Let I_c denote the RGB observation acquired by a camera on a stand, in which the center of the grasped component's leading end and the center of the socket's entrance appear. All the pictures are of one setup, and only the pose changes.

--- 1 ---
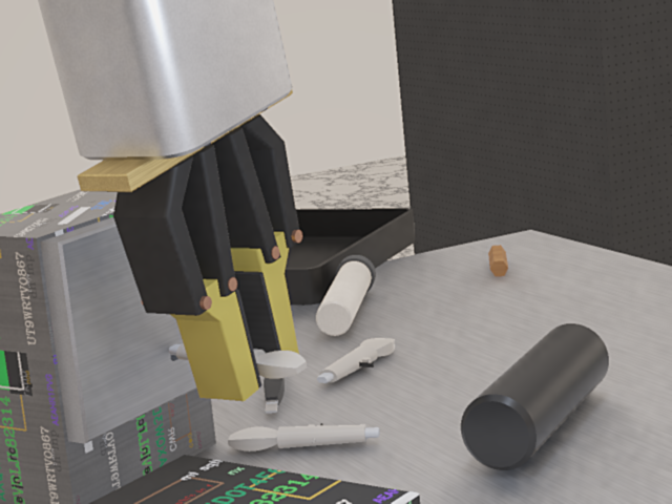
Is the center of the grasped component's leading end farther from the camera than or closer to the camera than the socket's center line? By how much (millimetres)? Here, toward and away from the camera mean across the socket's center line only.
Closer, 3.0 mm
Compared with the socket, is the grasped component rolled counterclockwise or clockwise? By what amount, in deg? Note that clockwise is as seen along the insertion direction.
Counterclockwise, 5°
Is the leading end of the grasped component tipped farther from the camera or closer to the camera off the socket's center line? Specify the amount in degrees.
0°
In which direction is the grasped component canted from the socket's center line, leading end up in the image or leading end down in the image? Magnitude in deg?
Up, 2°
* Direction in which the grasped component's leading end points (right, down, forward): [-0.82, -0.08, 0.56]

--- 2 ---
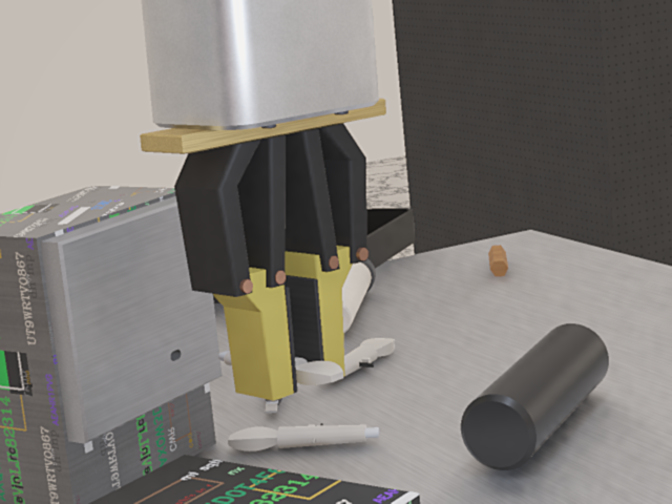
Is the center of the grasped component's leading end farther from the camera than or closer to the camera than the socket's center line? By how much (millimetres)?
Farther, 4.7 mm
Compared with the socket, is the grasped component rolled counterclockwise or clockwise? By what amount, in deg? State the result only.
Clockwise, 2°
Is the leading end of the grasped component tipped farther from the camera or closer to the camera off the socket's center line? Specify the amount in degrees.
Farther, 10°
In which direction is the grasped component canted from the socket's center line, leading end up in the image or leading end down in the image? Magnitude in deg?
Up, 3°
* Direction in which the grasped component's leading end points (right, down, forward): [-0.71, -0.08, 0.70]

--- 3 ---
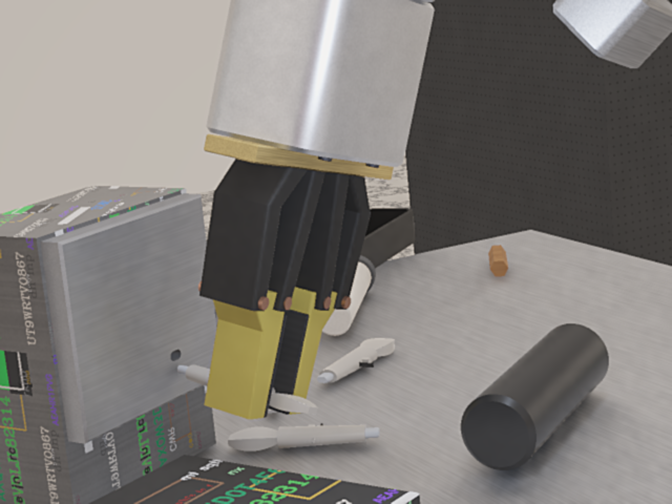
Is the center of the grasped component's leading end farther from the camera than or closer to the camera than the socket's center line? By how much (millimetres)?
Farther, 3.3 mm
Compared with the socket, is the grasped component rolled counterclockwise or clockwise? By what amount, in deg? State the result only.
Clockwise, 22°
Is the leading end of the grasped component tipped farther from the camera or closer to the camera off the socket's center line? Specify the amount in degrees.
Closer, 5°
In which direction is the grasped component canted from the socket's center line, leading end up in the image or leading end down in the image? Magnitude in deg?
Up, 9°
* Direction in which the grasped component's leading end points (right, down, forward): [-0.85, -0.22, 0.49]

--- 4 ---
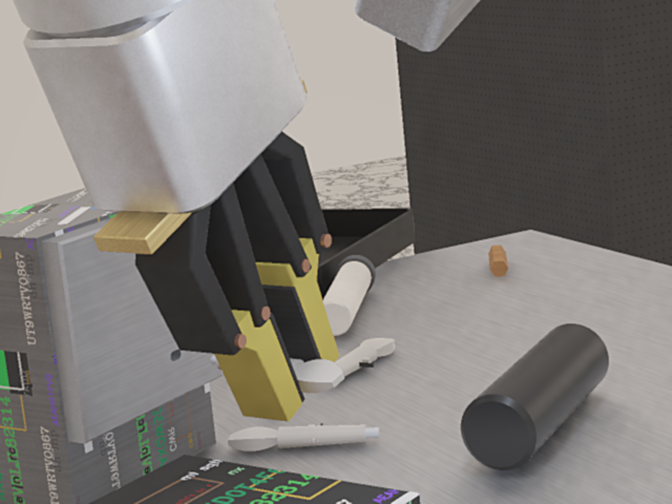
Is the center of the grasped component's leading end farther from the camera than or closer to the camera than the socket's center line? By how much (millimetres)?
Closer, 4.0 mm
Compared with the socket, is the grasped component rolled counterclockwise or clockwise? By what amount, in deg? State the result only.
Counterclockwise, 16°
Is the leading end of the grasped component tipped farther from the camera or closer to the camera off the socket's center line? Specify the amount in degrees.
Farther, 6°
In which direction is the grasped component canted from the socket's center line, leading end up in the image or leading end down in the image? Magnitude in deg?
Up, 3°
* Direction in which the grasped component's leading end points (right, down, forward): [-0.76, -0.08, 0.64]

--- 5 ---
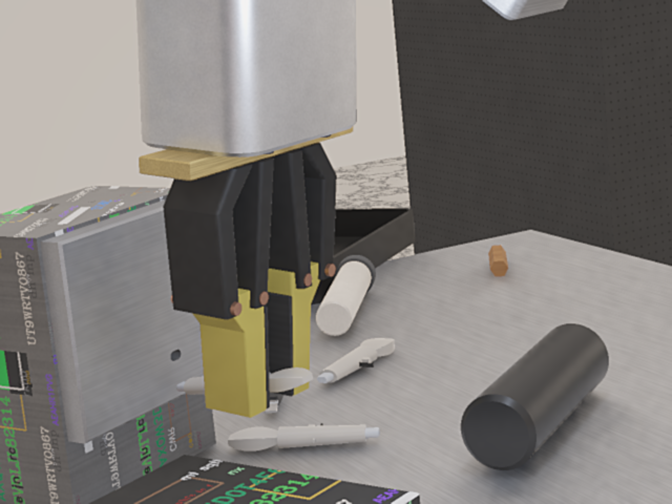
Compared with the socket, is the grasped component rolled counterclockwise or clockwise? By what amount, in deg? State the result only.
Clockwise, 1°
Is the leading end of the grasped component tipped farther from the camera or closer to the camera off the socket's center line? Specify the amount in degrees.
Farther, 3°
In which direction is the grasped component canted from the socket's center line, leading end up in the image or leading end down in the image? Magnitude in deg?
Down, 8°
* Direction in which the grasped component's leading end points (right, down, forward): [-0.81, 0.10, 0.57]

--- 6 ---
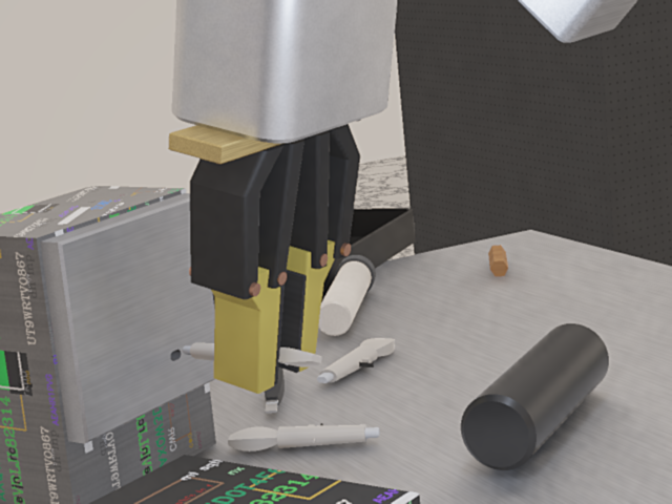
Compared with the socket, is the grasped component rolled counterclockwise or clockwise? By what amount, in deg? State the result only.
Clockwise, 25°
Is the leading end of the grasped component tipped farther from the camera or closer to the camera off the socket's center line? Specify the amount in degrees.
Farther, 1°
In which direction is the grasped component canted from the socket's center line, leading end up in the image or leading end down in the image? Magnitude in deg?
Down, 1°
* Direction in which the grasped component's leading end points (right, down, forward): [-0.83, -0.02, 0.56]
